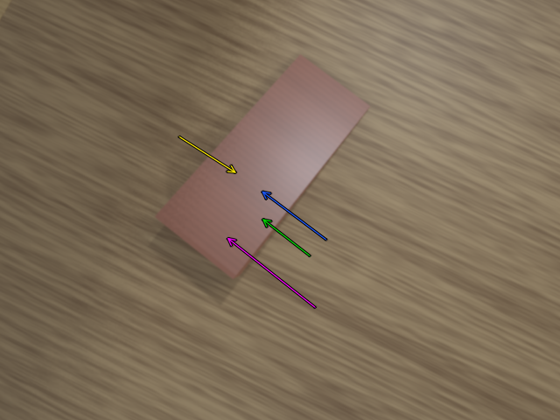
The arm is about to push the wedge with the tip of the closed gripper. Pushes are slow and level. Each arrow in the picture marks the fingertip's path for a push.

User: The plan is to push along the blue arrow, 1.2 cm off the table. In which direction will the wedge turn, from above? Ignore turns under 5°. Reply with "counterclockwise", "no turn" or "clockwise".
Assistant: no turn

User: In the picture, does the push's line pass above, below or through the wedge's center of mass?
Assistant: Through it

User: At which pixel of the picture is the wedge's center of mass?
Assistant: (252, 182)

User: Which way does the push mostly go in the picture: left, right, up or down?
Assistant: left

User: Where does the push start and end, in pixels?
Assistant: From (326, 239) to (262, 191)
